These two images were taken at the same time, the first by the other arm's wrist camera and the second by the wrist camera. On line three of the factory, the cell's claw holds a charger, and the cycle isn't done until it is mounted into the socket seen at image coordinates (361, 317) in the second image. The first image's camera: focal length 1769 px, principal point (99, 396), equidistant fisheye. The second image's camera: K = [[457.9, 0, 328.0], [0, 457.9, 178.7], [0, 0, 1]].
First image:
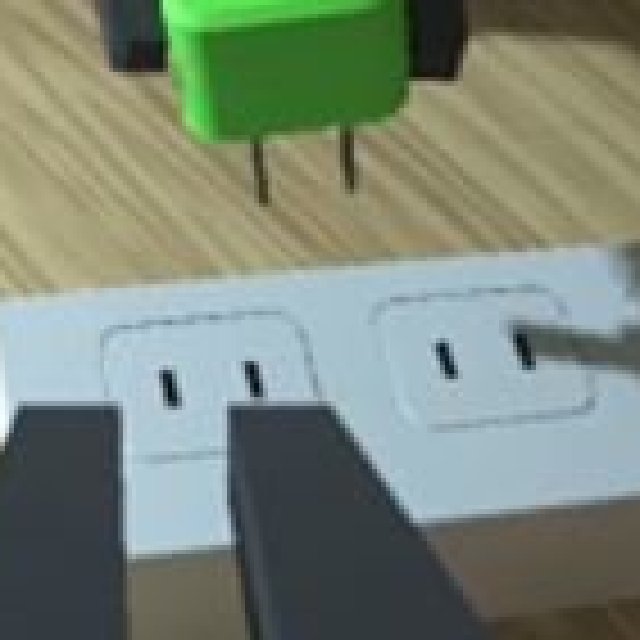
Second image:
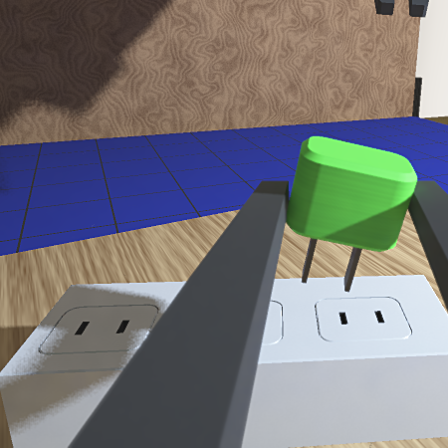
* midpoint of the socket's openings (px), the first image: (212, 383)

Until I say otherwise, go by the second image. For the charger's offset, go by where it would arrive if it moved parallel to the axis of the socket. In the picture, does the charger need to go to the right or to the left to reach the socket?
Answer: It needs to go to the right.

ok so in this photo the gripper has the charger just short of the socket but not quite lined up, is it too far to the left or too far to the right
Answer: too far to the left
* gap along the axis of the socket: 24.1 mm
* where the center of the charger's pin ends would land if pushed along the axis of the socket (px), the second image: (323, 350)
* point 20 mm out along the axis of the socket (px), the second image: (364, 265)
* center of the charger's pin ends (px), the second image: (325, 281)
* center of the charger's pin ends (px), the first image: (306, 185)
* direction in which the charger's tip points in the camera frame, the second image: [-0.23, 0.90, 0.36]
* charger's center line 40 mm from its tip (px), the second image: (359, 155)

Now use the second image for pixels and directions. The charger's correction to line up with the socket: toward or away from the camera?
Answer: Away

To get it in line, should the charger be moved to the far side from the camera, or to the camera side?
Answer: To the far side from the camera, 18.7 mm.
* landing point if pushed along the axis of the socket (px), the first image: (287, 289)

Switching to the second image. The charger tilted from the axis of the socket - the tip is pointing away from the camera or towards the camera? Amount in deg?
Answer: away, 3°

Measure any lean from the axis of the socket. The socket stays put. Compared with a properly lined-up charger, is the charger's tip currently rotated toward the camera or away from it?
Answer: The tip is rotated 3° away from the camera.
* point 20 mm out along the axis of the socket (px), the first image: (224, 299)

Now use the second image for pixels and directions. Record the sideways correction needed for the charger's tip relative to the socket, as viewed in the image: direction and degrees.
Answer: Right, 12°
